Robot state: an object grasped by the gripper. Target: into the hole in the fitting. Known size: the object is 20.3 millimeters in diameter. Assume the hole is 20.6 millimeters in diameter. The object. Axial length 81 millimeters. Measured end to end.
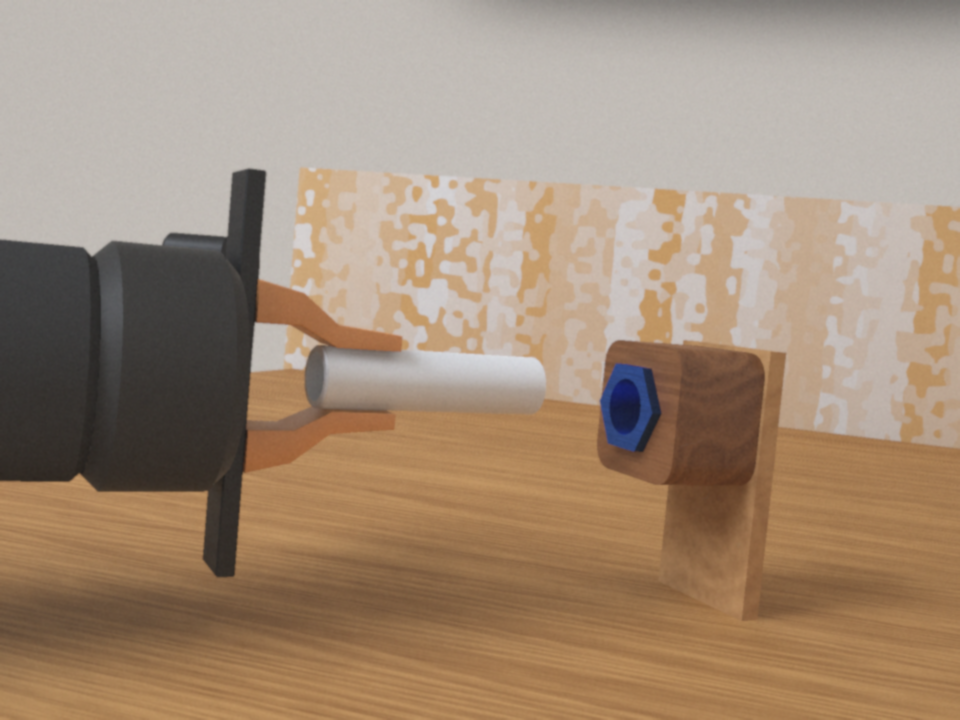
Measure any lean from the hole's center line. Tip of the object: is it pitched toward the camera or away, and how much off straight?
Away, 4°

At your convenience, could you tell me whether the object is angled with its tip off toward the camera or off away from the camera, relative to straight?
Away

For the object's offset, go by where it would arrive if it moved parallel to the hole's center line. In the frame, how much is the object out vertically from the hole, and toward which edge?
5.8 mm, toward the top edge

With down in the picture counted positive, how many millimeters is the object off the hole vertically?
-5.8 mm

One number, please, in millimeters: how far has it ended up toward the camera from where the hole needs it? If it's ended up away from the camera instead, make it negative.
-3.3 mm

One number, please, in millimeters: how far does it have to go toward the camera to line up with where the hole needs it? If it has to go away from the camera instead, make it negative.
+3.3 mm
